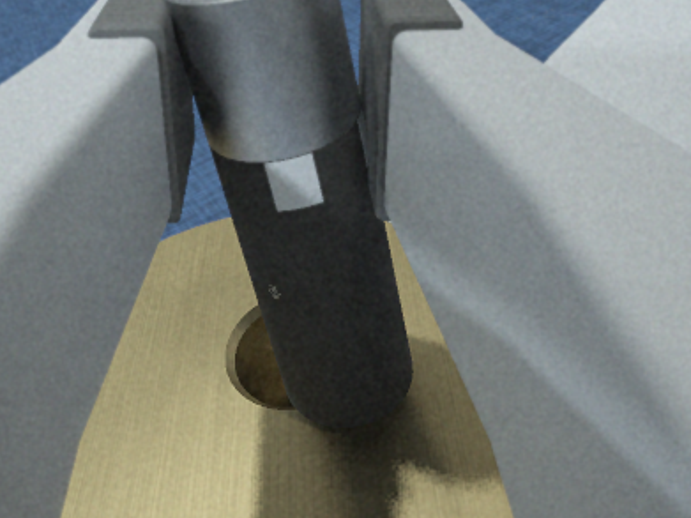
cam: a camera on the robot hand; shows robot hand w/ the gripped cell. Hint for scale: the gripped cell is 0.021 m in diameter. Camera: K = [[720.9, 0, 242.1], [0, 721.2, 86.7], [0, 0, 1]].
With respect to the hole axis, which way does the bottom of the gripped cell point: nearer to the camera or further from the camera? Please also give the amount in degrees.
3 deg nearer

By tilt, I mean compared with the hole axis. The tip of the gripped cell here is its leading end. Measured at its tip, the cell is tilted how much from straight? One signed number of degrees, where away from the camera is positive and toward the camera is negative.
-3°

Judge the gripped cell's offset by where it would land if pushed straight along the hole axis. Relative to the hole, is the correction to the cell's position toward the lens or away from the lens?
Away from the lens

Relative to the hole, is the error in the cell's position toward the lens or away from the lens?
Toward the lens
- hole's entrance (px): (294, 345)
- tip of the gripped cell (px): (347, 372)
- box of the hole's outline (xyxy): [232, 296, 358, 402]
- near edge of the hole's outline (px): (308, 399)
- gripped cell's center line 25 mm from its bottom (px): (317, 253)
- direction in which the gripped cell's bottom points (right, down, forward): [0.24, 0.87, 0.43]

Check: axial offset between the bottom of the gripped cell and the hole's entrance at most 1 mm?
yes
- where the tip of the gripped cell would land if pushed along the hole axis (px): (348, 375)
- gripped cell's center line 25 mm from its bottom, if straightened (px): (317, 260)
